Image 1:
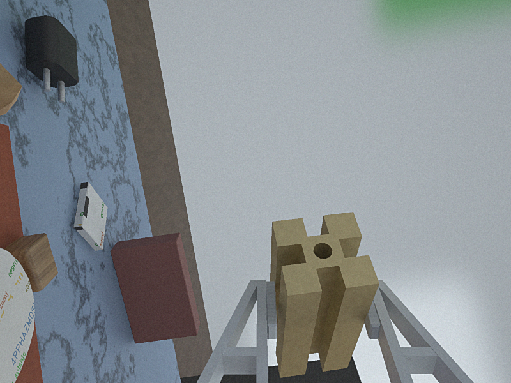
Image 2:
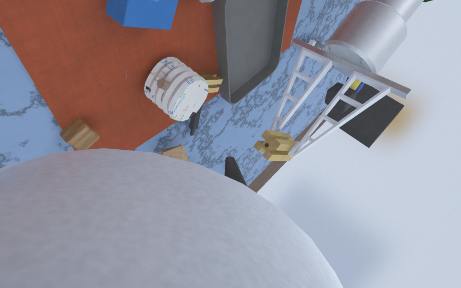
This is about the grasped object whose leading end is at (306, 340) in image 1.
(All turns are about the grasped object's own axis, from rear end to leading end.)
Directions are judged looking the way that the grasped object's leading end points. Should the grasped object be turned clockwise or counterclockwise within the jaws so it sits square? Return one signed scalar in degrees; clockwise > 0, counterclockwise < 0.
8
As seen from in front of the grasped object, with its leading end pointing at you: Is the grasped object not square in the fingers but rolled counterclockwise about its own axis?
No
